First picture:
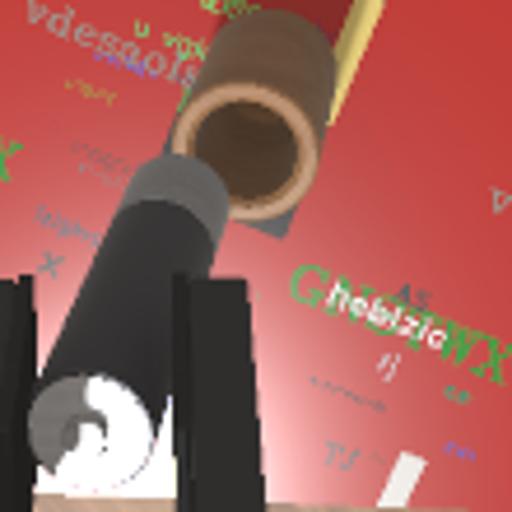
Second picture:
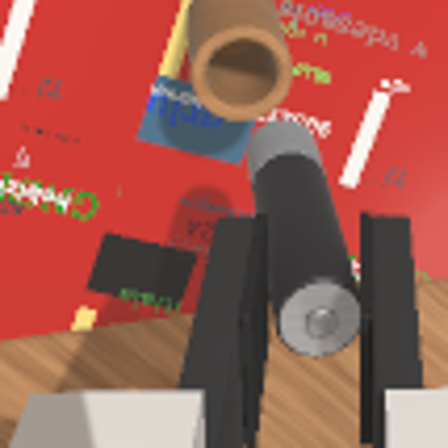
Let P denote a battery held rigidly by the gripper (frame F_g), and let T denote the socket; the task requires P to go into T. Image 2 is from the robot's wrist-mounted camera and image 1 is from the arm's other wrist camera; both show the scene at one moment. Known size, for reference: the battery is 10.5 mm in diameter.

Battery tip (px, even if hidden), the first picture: [178, 201]
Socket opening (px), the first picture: [244, 153]
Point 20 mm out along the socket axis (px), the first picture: [219, 228]
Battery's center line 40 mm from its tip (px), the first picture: [98, 405]
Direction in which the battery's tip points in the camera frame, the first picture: [0.15, -0.25, 0.96]
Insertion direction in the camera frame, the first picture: [0.15, -0.25, 0.96]
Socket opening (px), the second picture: [242, 75]
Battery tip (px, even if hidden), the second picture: [281, 150]
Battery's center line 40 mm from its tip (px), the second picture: [315, 300]
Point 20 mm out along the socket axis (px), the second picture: [252, 128]
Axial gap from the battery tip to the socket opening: 21.4 mm
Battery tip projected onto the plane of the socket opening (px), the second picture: [267, 92]
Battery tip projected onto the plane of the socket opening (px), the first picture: [208, 123]

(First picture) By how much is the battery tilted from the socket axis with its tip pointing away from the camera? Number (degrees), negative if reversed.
0

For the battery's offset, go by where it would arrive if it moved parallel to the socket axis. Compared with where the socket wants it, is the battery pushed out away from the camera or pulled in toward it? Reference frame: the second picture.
Pushed out

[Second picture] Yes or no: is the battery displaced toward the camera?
No
